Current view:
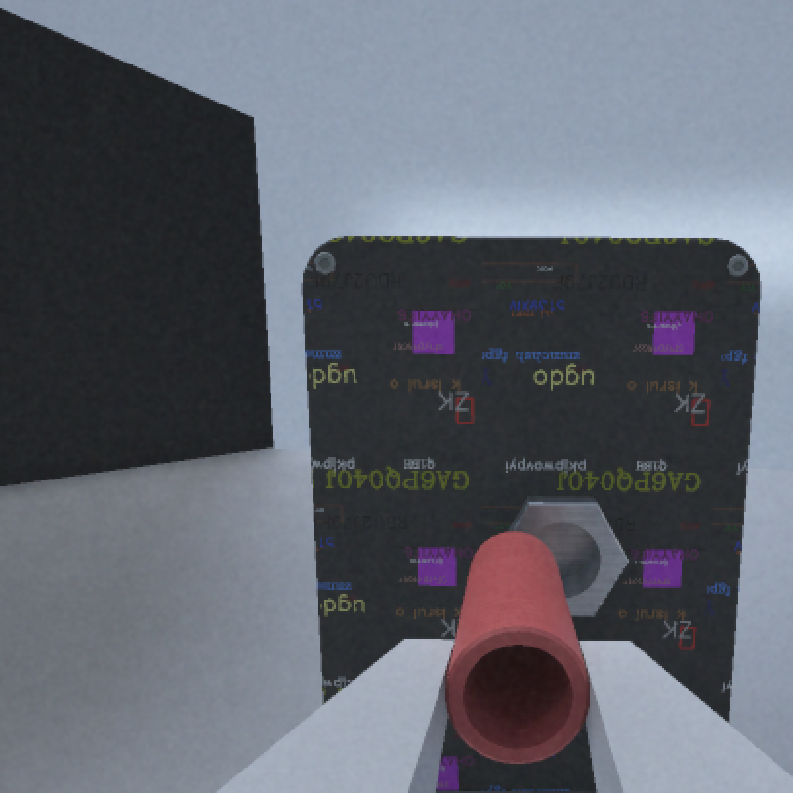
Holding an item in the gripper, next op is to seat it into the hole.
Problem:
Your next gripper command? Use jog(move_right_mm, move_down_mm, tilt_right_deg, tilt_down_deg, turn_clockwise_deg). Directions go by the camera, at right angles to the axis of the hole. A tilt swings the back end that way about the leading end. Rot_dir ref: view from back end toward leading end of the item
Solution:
jog(10.2, 3.0, -1, 1, 0)
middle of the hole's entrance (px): (561, 560)
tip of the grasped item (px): (513, 575)
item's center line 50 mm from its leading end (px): (516, 654)
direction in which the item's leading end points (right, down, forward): [-0.01, -0.23, 0.97]
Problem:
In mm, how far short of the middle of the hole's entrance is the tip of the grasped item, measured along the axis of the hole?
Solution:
Hard to tell when looking along the axis: probably 14 to 34 mm. A look from the side would settle it.
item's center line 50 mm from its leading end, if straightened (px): (511, 662)
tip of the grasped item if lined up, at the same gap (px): (568, 591)
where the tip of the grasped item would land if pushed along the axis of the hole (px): (514, 547)
